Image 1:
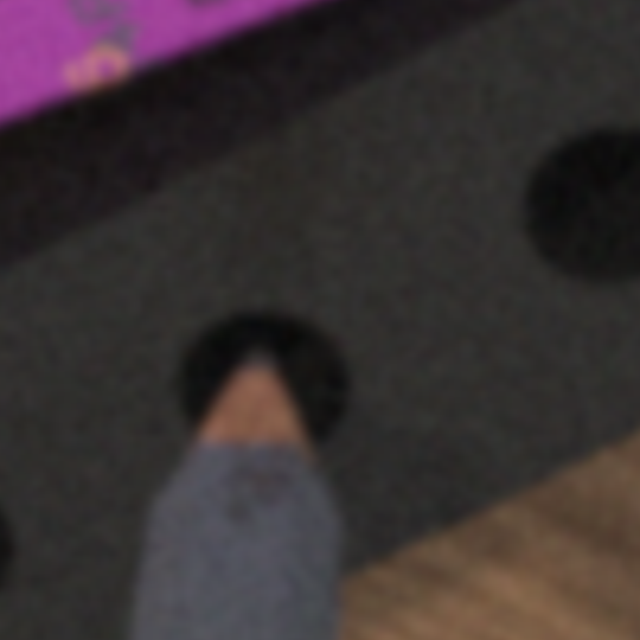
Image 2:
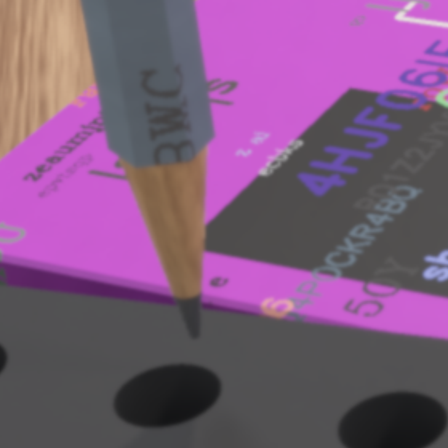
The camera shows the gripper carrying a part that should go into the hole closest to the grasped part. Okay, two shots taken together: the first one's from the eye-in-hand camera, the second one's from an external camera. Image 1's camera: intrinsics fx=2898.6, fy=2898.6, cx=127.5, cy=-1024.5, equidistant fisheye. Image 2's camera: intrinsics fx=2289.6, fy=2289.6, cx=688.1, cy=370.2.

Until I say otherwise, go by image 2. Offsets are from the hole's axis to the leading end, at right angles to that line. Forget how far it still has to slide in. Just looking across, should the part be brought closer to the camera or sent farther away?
closer
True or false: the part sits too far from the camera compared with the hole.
True
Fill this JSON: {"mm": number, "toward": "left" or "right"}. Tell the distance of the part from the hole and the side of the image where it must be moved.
{"mm": 3.8, "toward": "left"}
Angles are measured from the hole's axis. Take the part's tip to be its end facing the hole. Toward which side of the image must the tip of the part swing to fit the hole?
Right
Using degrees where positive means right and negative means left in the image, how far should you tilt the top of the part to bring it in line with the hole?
-3°
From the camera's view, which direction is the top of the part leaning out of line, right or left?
Right
